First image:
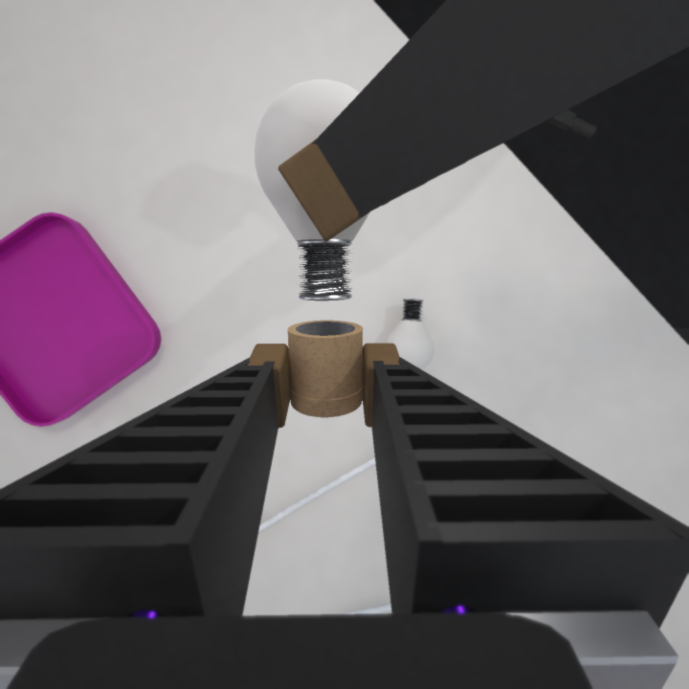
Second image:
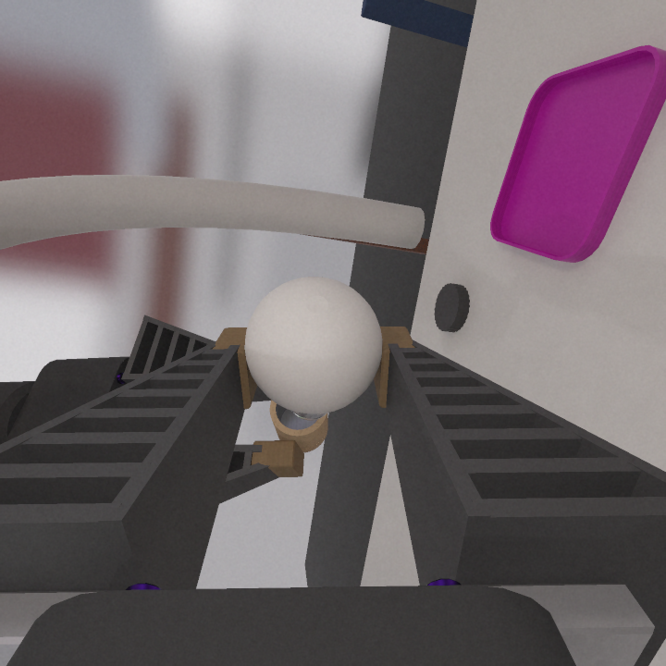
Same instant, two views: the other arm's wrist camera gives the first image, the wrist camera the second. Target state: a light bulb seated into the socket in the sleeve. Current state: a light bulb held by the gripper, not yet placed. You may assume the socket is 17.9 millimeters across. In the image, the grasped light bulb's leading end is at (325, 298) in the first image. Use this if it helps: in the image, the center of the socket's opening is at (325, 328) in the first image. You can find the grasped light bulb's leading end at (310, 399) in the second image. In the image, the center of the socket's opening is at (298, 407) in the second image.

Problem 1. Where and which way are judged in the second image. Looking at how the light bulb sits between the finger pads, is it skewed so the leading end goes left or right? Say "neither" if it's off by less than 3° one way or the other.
Left
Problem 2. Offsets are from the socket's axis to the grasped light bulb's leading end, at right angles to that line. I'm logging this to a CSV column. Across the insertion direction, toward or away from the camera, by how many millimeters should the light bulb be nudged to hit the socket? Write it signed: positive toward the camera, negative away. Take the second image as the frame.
-1.0
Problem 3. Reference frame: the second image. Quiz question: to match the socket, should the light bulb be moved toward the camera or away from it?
Away from it
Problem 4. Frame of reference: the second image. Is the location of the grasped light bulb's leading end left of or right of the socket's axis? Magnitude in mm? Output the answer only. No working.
Right, 4.8 mm
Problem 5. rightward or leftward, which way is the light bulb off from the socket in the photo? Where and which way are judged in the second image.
rightward
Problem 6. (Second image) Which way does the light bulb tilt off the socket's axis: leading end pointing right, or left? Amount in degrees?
Left, 4°
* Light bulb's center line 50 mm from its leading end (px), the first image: (322, 118)
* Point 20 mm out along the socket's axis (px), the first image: (324, 259)
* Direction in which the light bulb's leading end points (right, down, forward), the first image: [0.01, 0.98, 0.20]
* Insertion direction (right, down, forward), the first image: [0.00, 0.96, 0.27]
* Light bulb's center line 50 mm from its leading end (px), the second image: (315, 323)
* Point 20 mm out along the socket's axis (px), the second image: (294, 385)
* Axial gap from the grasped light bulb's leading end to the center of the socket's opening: 8.2 mm
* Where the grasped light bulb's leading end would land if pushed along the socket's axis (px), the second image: (311, 407)
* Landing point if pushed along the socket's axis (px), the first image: (326, 324)
